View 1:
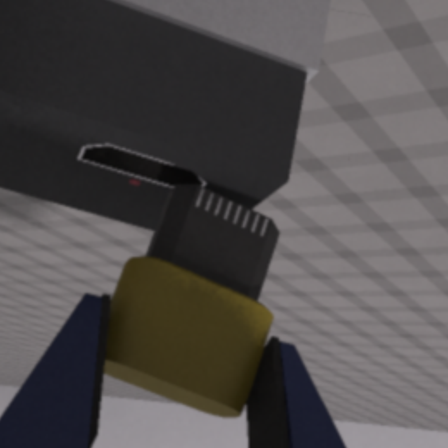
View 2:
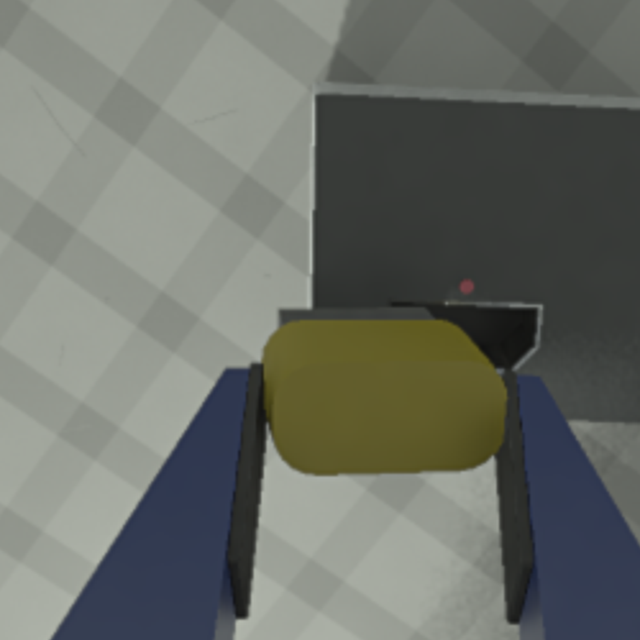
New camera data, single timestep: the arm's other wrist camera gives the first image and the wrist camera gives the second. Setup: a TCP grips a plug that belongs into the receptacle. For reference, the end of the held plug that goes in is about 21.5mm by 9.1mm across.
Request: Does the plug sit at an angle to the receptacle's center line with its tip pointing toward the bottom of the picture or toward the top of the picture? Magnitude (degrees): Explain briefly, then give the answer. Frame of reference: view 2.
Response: Tip at (351, 337)
30 mm back along its center line: (384, 402)
If it were straight, that would be at (346, 394)
The difference has a component of 9.9 px toward the bottom of the picture
At about 7.96 px/mm, that's 9.9 / 7.96 = 1.2 mm
Its tail end leans asin(1.2 / 30) = 2° that way, so its tip points toward the top of the picture
Answer: 2° up
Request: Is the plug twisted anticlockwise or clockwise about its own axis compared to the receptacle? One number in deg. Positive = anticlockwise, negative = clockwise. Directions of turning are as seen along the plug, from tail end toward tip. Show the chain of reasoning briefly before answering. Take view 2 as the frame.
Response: Across its tip, its midline runs from (277, 338) to (423, 337)
Matched to the receptacle, that would run from (277, 337) to (423, 338)
So it's rolled about 0°
Answer: 0
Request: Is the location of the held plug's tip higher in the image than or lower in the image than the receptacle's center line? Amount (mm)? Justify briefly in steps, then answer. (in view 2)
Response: Tip at (351, 337), receptacle at (463, 336)
Gap along the axis ≈ 3.2 mm
Pushed straight in, it lands at (351, 333)
Its miss has a component of 4.3 px toward the top of the picture
Scale that way ≈ 6.54 px/mm
Offset = 4.3 / 6.54 = 0.7 mm
Answer: 0.7 mm higher
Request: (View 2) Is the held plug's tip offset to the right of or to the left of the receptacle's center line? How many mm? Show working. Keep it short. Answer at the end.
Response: Tip at (351, 337), receptacle at (463, 336)
Gap along the axis ≈ 3.2 mm
Pushed straight in, it lands at (351, 333)
Its miss has a component of 111.5 px to the left
Scale that way ≈ 6.68 px/mm
Offset = 111.5 / 6.68 = 16.7 mm
Answer: 16.7 mm left
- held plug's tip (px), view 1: (227, 209)
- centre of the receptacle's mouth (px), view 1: (144, 167)
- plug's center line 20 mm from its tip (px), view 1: (193, 307)
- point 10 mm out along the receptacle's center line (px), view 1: (133, 219)
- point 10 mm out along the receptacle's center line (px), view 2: (468, 352)
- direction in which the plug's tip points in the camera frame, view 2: [-0.19, -0.33, 0.93]
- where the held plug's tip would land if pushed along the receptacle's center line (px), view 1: (230, 193)
